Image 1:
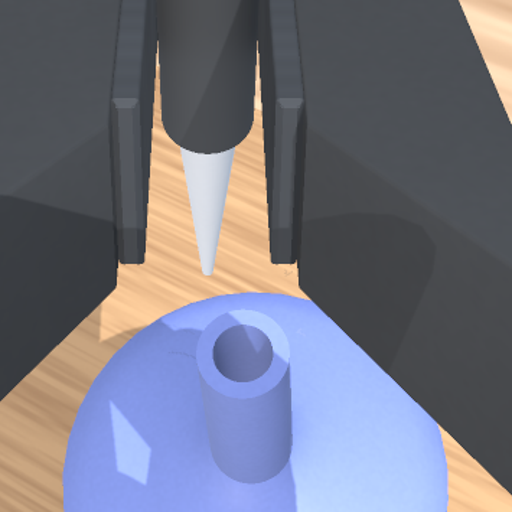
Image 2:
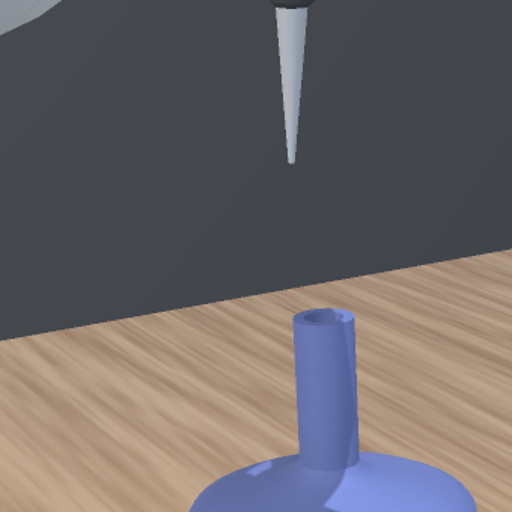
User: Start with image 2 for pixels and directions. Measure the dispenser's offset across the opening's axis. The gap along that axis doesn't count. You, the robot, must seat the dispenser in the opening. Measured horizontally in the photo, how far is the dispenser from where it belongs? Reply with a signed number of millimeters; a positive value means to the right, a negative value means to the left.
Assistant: -4.6 mm
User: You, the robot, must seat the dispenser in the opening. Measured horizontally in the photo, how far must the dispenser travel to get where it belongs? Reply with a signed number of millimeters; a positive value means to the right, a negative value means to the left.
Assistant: +4.6 mm
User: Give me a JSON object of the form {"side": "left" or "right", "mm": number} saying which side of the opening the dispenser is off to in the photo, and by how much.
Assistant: {"side": "left", "mm": 4.6}
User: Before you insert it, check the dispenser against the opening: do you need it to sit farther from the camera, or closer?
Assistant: Farther
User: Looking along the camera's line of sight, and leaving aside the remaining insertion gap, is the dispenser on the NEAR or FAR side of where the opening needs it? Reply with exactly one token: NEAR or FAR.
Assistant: NEAR
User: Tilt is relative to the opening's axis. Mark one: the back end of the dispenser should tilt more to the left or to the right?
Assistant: left
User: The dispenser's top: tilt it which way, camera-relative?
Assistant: Away from the camera.
